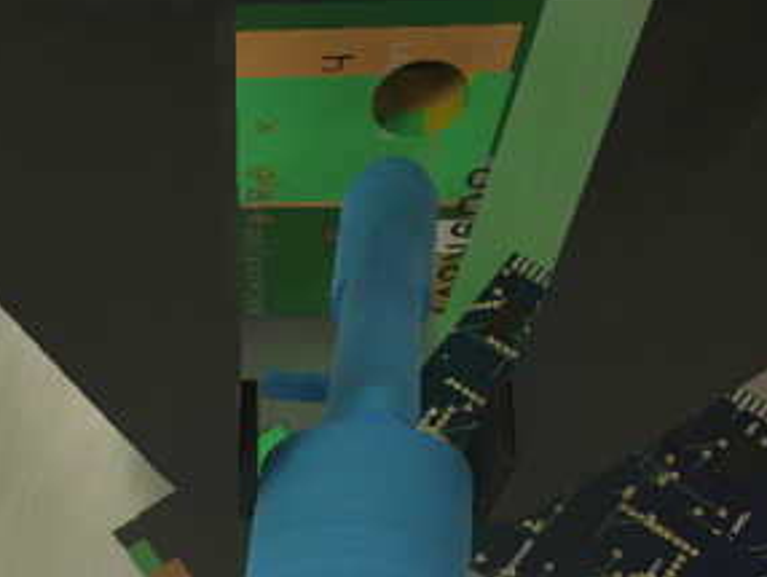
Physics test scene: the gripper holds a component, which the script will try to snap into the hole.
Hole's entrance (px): [419, 100]
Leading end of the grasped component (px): [392, 185]
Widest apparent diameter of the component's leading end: 72 px
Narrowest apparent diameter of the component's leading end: 57 px
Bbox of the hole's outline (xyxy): [370, 59, 470, 136]
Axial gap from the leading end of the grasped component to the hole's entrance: 12.2 mm
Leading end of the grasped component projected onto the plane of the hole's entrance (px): [391, 119]
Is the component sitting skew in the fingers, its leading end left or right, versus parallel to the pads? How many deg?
Right, 5.3 deg
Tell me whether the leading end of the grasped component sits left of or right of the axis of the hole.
Left
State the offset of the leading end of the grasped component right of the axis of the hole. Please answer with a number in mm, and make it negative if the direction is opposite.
-4.4
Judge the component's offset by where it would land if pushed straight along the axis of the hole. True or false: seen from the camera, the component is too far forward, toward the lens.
False
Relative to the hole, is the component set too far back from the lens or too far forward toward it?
Too far back from the lens, 3.1 mm.
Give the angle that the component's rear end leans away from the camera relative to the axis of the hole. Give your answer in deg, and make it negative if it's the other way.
-7.8
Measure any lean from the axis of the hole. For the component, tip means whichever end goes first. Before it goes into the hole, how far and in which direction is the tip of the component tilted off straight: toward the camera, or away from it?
7.8° away from the camera
